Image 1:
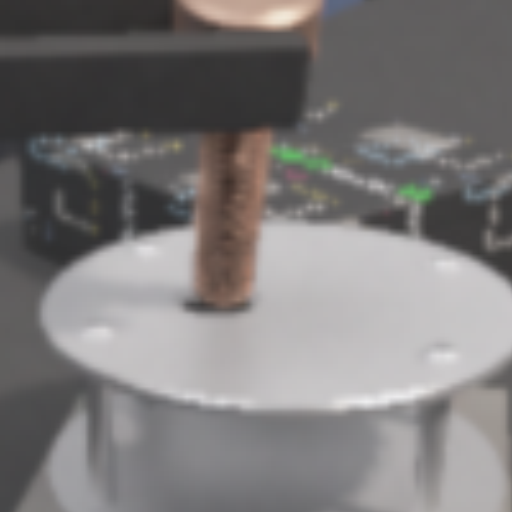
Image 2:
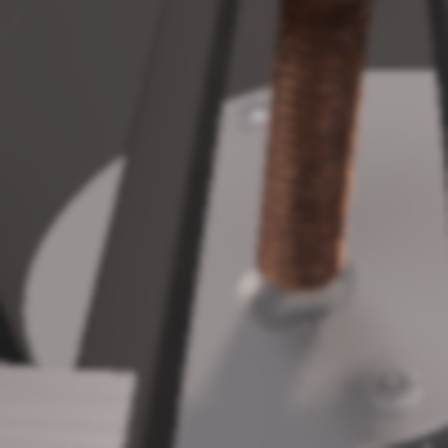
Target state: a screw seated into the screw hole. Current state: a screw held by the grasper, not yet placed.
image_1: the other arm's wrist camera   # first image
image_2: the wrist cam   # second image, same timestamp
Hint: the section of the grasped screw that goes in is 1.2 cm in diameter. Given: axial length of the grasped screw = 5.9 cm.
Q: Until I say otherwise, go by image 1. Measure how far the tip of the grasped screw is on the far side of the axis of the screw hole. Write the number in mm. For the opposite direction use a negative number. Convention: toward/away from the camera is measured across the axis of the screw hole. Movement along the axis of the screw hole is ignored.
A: -0.7
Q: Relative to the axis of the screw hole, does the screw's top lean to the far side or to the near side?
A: near side
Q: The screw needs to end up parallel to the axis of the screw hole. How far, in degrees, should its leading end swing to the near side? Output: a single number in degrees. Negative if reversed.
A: 17
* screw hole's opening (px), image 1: [216, 298]
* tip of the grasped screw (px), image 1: [222, 285]
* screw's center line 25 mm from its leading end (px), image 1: [233, 170]
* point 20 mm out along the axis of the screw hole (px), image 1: [217, 193]
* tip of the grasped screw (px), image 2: [297, 268]
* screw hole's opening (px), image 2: [296, 288]
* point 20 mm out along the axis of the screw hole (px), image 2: [263, 173]
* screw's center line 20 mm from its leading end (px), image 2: [310, 149]
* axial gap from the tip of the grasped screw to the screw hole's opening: 2.7 mm
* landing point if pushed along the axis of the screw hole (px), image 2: [302, 283]
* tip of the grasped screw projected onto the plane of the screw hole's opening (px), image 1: [222, 299]
